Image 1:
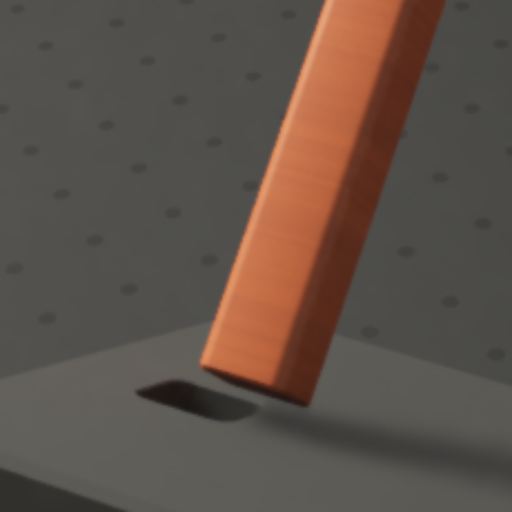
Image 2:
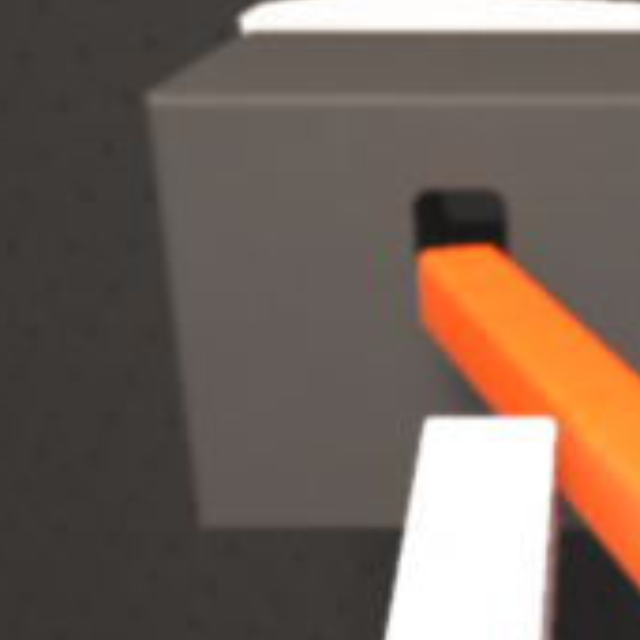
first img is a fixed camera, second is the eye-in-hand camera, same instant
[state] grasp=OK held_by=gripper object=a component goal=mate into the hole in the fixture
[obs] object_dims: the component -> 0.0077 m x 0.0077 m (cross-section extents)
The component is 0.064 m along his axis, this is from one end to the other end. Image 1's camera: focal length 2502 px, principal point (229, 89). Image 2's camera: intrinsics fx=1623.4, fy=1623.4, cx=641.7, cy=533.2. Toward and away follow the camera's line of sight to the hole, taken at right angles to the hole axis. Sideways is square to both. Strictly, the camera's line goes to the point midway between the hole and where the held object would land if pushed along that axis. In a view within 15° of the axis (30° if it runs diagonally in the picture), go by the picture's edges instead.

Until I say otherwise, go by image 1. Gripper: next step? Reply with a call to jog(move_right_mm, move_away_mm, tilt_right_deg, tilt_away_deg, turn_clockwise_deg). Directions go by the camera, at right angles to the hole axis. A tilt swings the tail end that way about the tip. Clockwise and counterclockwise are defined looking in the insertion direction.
jog(-3.9, 1.9, -8, -19, 0)
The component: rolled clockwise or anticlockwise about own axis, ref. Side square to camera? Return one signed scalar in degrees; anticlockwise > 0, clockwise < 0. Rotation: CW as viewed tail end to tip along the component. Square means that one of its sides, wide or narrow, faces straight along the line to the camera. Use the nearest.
-23
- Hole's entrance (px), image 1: (201, 400)
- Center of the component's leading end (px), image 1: (254, 388)
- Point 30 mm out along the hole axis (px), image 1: (271, 33)
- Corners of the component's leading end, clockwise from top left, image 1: (194, 365), (281, 392), (312, 410), (228, 384)
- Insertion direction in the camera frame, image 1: [-0.18, 0.97, 0.13]
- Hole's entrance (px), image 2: (461, 236)
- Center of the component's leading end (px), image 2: (459, 287)
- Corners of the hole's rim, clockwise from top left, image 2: (412, 190), (505, 190), (508, 280), (418, 280)
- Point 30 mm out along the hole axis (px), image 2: (422, 334)
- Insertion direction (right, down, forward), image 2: [0.00, -0.42, 0.91]
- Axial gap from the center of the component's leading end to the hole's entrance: 2.3 mm
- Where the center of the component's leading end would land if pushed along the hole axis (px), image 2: (461, 281)
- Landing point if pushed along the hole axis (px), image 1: (248, 415)
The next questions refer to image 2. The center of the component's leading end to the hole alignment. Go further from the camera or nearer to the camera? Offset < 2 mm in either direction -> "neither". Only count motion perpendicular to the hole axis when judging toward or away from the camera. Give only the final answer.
Nearer
